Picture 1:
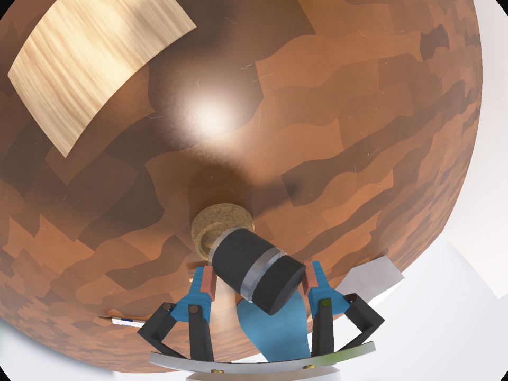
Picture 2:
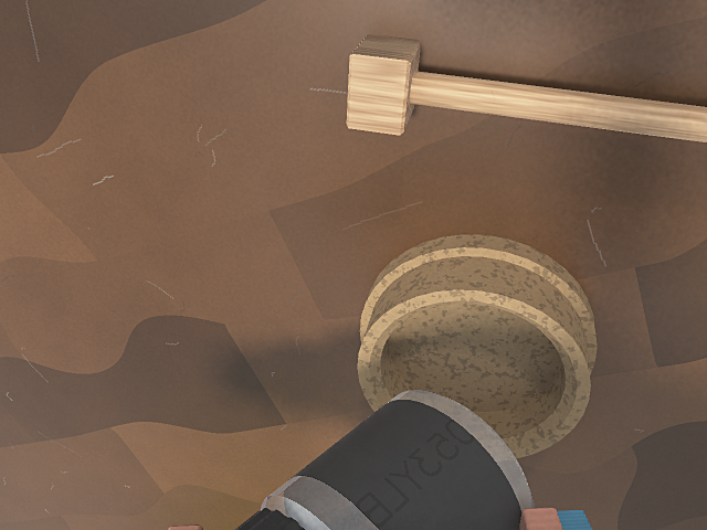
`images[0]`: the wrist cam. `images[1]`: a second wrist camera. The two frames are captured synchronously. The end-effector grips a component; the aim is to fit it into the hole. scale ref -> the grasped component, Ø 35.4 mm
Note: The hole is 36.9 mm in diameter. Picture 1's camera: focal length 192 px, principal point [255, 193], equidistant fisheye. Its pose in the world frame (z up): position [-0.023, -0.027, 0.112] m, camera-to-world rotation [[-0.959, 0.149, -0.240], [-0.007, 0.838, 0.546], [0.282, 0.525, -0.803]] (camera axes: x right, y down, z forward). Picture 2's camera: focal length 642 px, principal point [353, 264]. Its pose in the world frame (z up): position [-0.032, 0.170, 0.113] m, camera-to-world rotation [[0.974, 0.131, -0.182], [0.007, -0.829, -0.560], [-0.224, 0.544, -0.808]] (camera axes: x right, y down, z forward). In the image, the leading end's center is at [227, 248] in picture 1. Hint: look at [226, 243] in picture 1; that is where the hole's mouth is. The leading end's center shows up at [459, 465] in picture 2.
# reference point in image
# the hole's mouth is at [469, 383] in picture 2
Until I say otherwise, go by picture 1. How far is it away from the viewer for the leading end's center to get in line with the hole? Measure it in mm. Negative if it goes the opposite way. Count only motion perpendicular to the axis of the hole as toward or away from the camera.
9.5
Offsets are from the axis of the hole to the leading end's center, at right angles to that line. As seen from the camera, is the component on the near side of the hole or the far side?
near
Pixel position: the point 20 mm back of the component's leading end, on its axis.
[250, 265]
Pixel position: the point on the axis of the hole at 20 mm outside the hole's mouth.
[231, 265]
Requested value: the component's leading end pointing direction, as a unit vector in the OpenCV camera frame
[-0.75, -0.35, 0.56]
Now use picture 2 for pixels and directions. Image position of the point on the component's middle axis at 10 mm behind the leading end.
[426, 497]
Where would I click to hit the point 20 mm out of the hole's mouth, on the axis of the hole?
[460, 462]
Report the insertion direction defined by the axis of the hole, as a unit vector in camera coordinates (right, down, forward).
[0.22, -0.54, 0.81]
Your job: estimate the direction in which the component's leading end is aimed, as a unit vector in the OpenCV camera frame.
[0.71, -0.41, 0.58]
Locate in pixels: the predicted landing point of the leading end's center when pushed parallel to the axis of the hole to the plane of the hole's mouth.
[465, 416]
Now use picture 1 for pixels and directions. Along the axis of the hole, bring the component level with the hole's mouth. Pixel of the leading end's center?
[224, 235]
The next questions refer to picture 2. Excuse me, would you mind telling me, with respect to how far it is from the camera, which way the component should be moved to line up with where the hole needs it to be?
Nearer the camera
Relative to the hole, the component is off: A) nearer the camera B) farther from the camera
B
